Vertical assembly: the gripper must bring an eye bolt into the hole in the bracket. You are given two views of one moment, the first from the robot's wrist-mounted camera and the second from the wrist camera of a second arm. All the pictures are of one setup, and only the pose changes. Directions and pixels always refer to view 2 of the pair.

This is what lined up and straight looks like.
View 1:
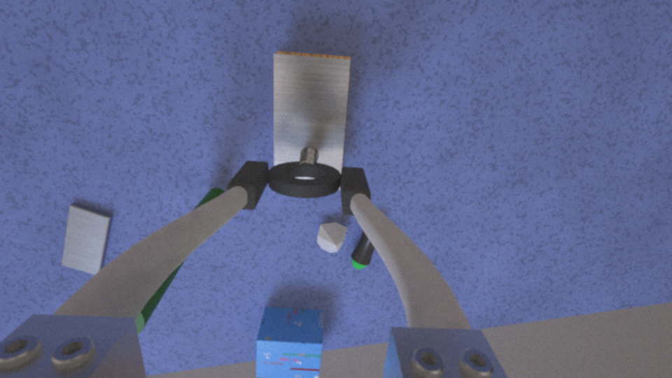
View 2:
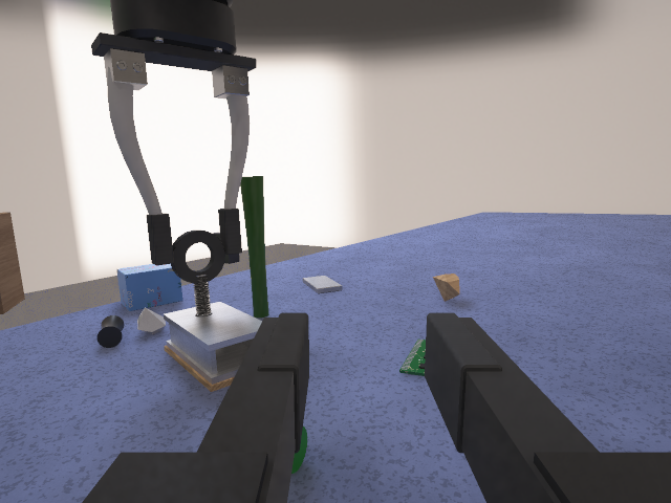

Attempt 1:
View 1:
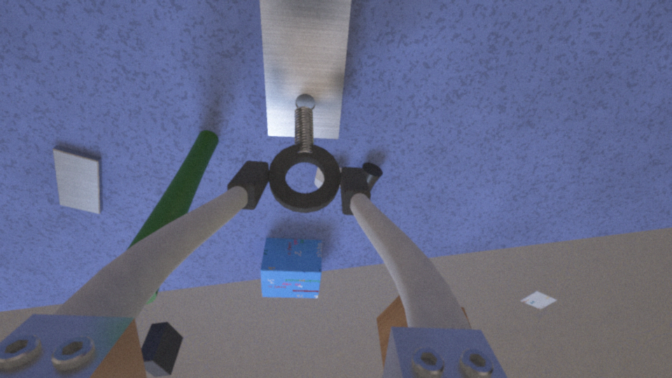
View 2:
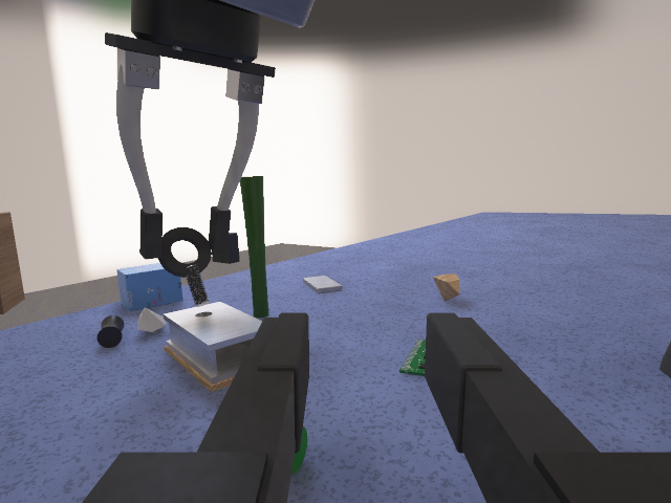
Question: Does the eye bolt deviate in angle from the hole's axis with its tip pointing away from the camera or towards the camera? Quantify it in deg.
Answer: 25° towards
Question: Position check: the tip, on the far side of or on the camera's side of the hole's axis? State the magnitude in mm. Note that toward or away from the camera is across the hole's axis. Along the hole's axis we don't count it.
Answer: 1.8 mm to the far side
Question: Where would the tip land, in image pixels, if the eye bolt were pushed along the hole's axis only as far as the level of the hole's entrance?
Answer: (203, 313)

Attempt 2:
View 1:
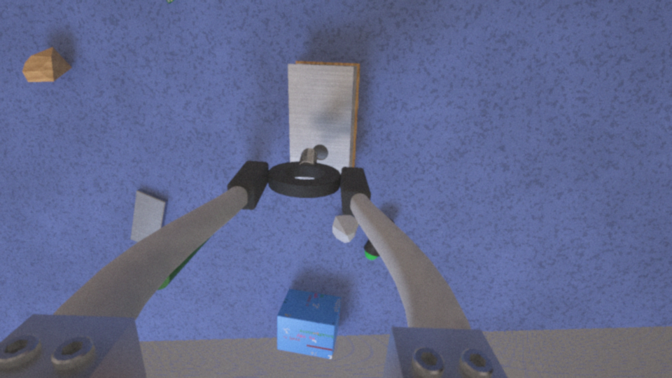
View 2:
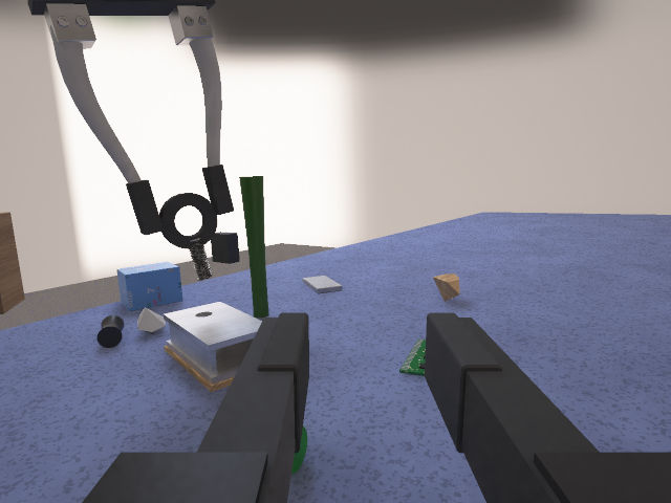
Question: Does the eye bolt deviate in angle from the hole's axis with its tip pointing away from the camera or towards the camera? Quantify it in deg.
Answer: 4° away
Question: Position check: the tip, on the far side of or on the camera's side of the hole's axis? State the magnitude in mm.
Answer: 4.1 mm to the camera's side
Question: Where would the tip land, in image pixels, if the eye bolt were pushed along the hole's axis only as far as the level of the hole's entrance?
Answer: (208, 315)
